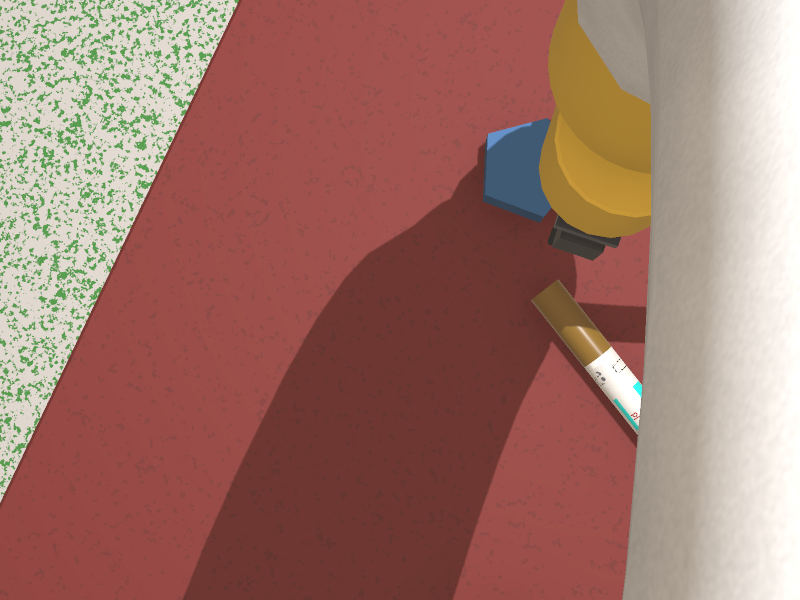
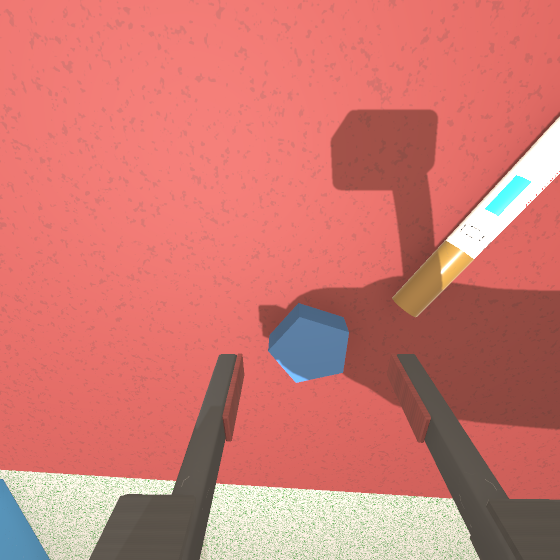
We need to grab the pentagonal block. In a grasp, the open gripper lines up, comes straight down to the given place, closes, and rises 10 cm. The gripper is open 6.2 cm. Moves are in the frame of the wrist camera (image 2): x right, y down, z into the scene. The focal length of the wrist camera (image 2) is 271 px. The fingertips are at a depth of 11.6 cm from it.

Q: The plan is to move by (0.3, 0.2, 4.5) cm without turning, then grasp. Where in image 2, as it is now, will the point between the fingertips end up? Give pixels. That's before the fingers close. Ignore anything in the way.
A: (309, 344)

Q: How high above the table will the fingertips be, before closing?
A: 1.0 cm

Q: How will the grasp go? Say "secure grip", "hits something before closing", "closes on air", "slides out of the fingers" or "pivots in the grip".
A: secure grip

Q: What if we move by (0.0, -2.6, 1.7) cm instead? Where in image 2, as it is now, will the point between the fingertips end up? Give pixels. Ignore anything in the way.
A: (311, 301)

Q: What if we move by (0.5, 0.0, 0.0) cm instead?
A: (326, 363)
